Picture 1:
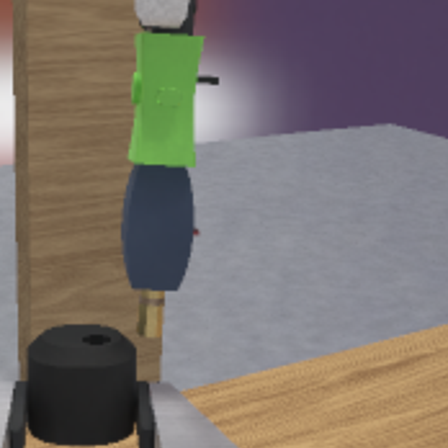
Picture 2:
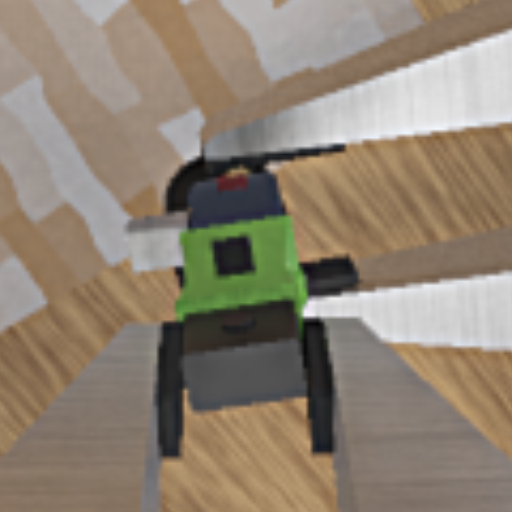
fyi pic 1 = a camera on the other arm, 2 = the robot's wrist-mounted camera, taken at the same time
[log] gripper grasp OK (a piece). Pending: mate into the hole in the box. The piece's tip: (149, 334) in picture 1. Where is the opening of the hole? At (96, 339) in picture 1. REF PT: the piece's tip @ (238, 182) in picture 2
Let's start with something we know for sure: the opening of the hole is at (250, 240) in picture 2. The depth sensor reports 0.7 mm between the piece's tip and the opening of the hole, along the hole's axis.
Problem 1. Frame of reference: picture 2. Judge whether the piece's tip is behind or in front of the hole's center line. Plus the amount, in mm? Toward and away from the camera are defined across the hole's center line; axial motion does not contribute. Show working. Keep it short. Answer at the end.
Picture 2: tip at (238, 182), hole at (250, 240)
Picture 1: tip at (149, 334), hole at (96, 339)
Let g be the gap along the axis, d the offset away from picture 2's camera, and s the offset to the right in picture 2
s ≈ 0.8 mm
In picture 2 it looks -7.4 mm out along the axis: 0.41 g + 0.91 d = -7.4
In picture 1 it looks 0.8 mm out along the axis: 0.94 g - 0.06 d - 0.33 s = 0.8
Solving: g = 0.6 mm, d = -8.4 mm
=> 8.4 mm in front

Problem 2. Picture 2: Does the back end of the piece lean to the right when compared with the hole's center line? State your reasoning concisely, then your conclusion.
Tip at (238, 182)
50 mm back along its center line: (243, 344)
If it were straight, that would be at (296, 363)
The difference has a component of 44.8 px to the left
At about 10.03 px/mm, that's 44.8 / 10.03 = 4.5 mm
Its back end leans asin(4.5 / 50) = 5° that way, so its tip points to the right
=> no

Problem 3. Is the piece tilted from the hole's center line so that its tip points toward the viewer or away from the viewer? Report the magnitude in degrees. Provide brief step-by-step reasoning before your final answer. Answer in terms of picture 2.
If it were straight, the piece would be seen about 23° from end-on
It's seen about 19° from end-on
Its back end leans 23 - 19 = 4° toward the viewer, so its tip points away from the viewer
=> 4 degrees away

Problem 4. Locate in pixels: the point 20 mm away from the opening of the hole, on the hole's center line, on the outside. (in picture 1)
(97, 217)

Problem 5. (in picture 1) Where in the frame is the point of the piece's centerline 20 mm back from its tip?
(157, 210)

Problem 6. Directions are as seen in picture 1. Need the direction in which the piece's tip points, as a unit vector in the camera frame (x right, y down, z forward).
[-0.05, 0.98, 0.19]

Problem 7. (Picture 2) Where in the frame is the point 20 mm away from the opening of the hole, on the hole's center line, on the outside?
(270, 306)

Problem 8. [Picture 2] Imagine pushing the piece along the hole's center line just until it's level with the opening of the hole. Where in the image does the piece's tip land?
(238, 180)

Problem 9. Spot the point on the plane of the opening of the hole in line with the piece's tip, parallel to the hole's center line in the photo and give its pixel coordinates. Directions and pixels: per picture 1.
(149, 338)
